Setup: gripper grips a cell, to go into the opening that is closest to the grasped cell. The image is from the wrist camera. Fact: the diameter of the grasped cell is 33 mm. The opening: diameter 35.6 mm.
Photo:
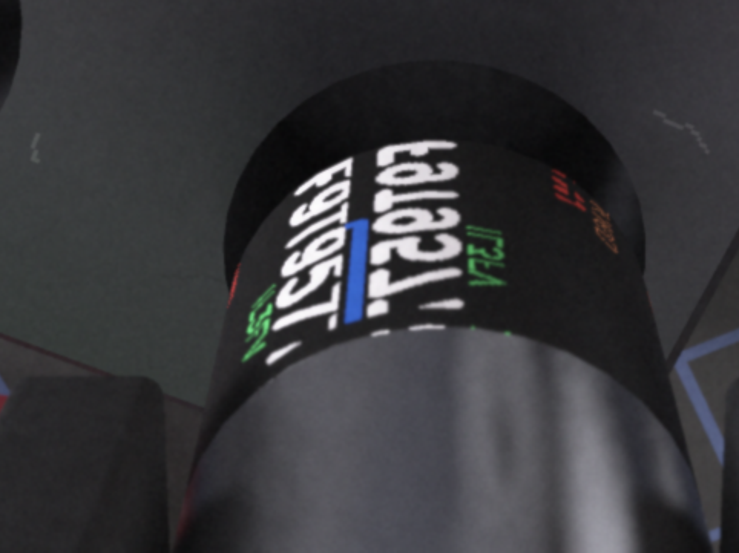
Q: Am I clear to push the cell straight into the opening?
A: Yes. It's lined up and straight, so slide it straight in.
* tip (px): (438, 331)
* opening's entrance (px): (434, 257)
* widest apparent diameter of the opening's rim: 422 px
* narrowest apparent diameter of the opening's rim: 376 px
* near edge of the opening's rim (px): (432, 60)
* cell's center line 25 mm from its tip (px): (441, 535)
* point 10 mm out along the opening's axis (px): (435, 317)
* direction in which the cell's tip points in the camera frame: [-0.01, -0.31, 0.95]
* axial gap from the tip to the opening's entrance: 11.3 mm
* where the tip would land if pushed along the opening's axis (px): (437, 262)
